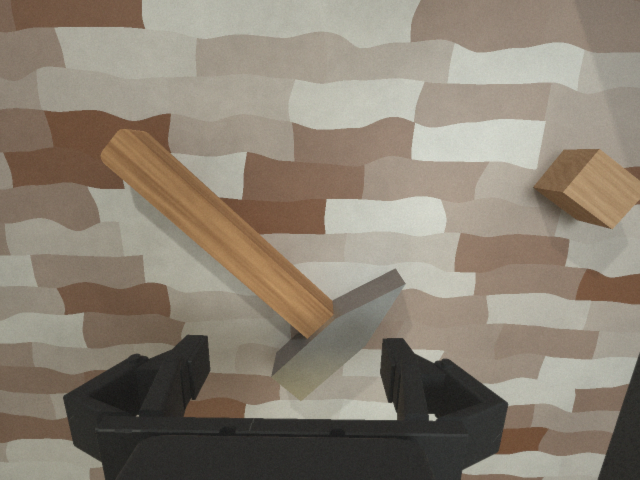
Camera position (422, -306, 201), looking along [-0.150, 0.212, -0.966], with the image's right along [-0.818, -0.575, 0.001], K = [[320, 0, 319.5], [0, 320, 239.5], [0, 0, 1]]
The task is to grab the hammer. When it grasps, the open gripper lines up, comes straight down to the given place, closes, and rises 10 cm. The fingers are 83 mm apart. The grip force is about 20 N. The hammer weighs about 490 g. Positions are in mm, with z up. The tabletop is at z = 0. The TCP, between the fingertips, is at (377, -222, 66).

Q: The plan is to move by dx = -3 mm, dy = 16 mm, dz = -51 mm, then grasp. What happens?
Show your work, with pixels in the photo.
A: Open fingertips: (228, 325) and (355, 327)
Their height above the table: 15 mm
Way in: a finger hits the hammer at (360, 323).
Answer: A finger hits the hammer on the way in.
